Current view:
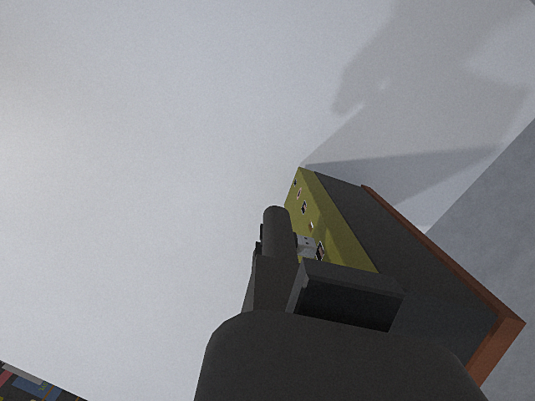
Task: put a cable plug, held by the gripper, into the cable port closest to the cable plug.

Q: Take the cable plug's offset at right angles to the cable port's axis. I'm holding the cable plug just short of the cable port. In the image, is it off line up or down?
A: up
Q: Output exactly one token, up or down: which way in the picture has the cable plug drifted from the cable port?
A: up
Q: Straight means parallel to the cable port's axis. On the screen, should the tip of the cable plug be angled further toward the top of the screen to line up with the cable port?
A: No
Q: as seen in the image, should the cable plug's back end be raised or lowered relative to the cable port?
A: it should be raised.
